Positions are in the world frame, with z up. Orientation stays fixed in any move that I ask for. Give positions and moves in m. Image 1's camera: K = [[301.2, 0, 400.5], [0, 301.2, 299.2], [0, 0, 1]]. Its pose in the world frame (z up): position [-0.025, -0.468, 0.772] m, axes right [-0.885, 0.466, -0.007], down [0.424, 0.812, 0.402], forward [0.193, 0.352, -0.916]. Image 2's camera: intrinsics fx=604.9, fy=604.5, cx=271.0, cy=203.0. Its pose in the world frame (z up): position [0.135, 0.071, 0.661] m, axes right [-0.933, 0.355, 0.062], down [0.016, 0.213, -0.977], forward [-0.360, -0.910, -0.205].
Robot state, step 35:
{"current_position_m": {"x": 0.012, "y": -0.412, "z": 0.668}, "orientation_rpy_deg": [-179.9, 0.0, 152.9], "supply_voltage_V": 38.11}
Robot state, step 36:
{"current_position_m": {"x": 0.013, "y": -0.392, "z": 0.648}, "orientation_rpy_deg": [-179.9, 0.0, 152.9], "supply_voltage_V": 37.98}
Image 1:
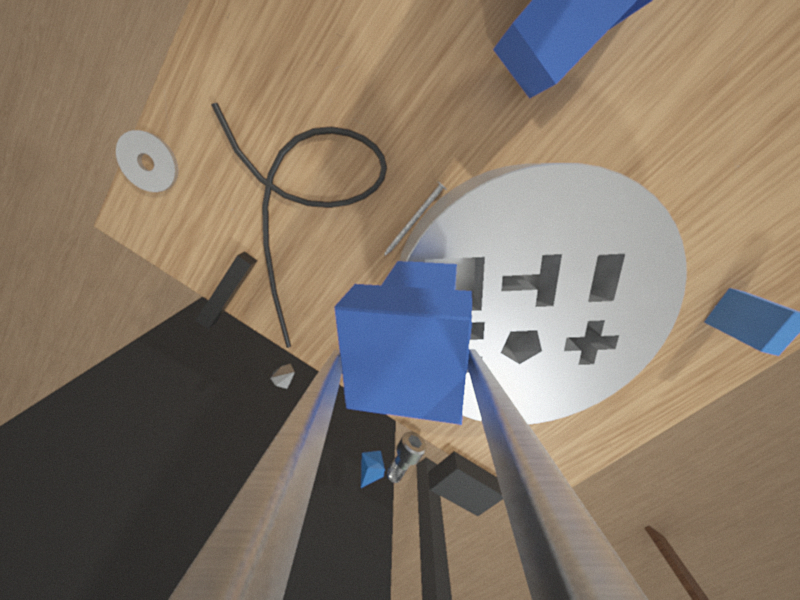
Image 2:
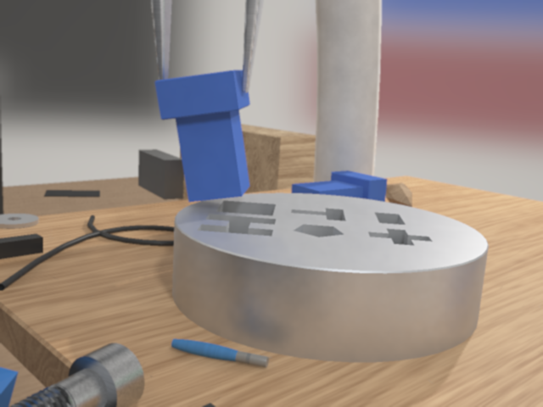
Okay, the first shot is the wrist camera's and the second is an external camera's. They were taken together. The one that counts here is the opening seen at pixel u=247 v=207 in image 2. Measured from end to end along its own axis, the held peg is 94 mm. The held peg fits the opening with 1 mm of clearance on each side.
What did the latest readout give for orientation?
[-179.9, 0.0, 152.9]
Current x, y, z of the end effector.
{"x": 0.013, "y": -0.392, "z": 0.648}
